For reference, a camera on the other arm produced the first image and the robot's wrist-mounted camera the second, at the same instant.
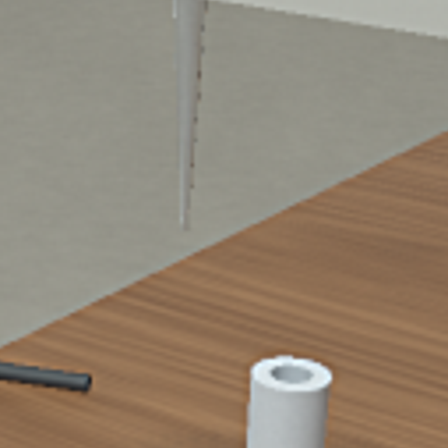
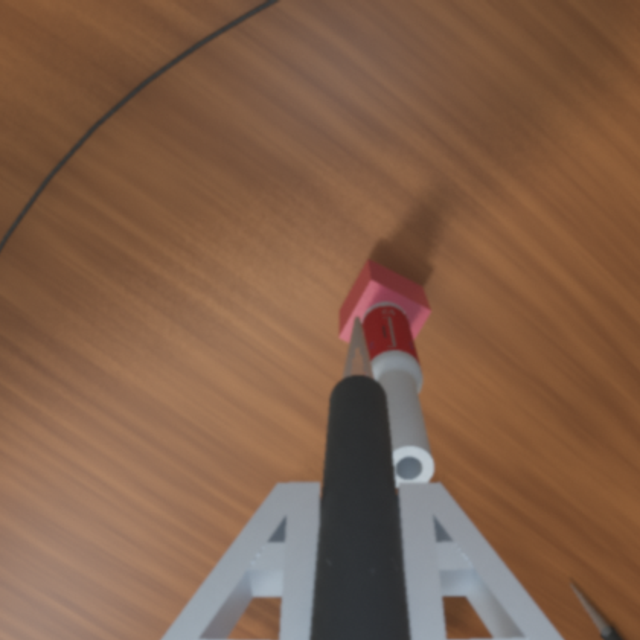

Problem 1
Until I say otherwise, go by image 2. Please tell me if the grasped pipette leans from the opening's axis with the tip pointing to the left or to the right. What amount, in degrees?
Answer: 1 degree right
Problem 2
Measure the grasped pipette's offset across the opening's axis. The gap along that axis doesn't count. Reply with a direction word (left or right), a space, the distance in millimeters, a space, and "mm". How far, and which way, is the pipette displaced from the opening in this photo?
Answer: left 7 mm
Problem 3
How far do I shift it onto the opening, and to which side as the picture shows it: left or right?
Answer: 7 mm to the right
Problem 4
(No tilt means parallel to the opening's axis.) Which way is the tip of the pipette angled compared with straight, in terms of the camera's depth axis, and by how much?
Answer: Away from the camera, 4°
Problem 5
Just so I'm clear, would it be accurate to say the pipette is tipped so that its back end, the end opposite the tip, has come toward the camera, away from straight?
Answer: Yes
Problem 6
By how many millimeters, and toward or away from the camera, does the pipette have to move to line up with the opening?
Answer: 41 mm away from the camera.
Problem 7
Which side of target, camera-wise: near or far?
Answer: Near.
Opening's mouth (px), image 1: [291, 374]
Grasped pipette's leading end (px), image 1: [184, 229]
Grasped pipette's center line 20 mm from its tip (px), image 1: [187, 113]
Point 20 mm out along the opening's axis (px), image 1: [301, 245]
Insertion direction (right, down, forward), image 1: [-0.05, 0.94, 0.35]
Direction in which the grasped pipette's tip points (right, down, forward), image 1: [-0.02, 0.96, 0.29]
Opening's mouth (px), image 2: [408, 468]
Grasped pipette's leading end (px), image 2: [357, 318]
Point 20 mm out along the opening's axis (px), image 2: [416, 516]
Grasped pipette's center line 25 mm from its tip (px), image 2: [357, 358]
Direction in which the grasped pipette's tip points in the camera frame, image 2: [0.02, -0.42, 0.91]
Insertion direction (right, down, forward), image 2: [0.00, -0.48, 0.88]
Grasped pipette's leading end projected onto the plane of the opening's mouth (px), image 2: [356, 305]
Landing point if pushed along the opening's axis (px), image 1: [182, 276]
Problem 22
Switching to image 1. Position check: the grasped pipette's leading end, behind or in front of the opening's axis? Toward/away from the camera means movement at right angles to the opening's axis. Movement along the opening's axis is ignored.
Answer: Behind
